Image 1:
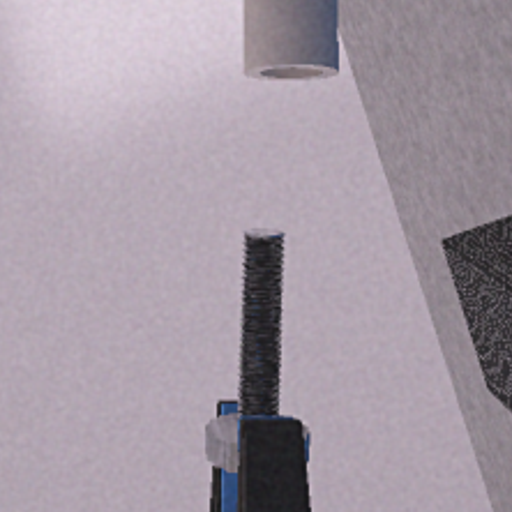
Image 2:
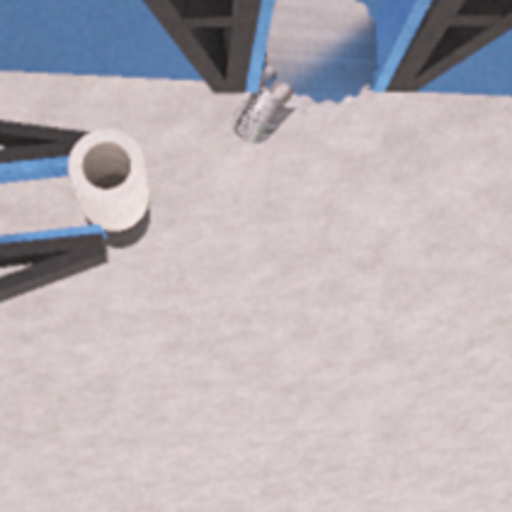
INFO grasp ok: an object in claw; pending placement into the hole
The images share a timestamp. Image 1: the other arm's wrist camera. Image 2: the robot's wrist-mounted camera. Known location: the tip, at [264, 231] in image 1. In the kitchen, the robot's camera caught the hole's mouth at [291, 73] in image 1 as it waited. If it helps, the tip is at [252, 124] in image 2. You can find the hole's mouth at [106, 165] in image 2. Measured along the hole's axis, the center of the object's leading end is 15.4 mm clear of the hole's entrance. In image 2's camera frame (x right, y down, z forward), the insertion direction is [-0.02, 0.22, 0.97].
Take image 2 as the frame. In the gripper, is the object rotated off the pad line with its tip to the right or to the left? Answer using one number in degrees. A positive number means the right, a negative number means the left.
-11
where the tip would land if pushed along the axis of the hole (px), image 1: [263, 99]
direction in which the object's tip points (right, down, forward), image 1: [0.03, -1.00, -0.01]
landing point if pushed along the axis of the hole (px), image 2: [244, 160]
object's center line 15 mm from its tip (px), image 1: [259, 361]
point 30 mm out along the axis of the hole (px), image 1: [294, 378]
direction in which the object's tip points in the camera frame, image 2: [-0.22, 0.22, 0.95]
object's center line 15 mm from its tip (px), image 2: [289, 81]
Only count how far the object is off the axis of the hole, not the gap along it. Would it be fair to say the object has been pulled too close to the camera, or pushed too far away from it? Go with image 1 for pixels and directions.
pushed
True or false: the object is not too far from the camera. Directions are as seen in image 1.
False
